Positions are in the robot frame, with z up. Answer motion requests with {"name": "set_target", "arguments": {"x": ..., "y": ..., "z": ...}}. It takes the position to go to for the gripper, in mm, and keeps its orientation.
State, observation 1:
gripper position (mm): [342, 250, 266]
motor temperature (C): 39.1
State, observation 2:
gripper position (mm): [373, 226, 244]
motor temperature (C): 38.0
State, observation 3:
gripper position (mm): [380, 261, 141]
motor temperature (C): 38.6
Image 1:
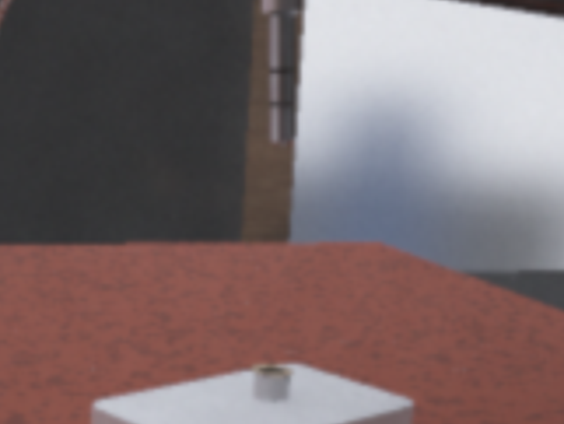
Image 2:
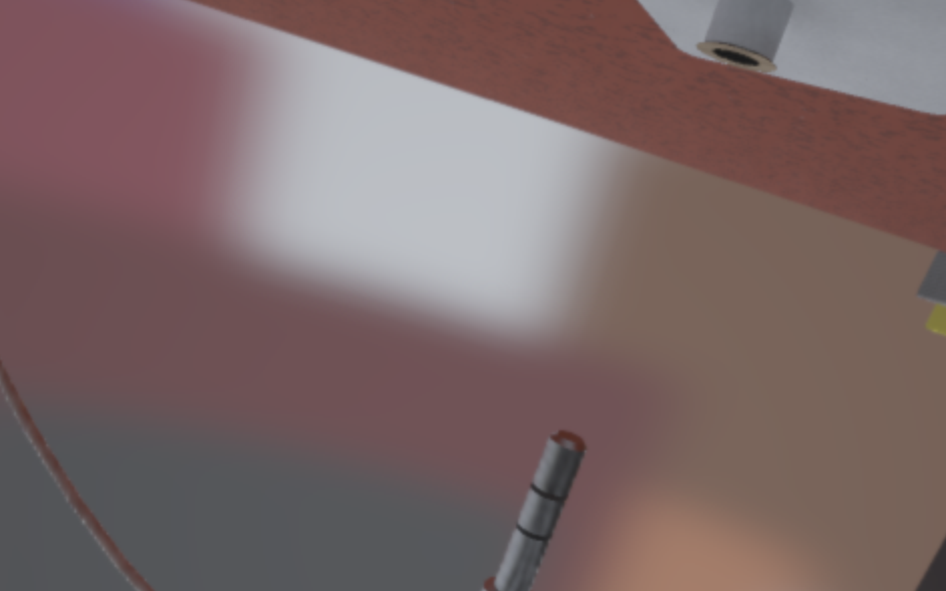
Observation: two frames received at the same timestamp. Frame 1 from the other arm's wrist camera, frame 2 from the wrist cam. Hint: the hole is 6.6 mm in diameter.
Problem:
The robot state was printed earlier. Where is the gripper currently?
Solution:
[380, 261, 141]

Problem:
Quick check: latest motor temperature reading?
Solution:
38.6 C

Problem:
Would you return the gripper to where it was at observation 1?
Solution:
{"name": "set_target", "arguments": {"x": 342, "y": 250, "z": 266}}
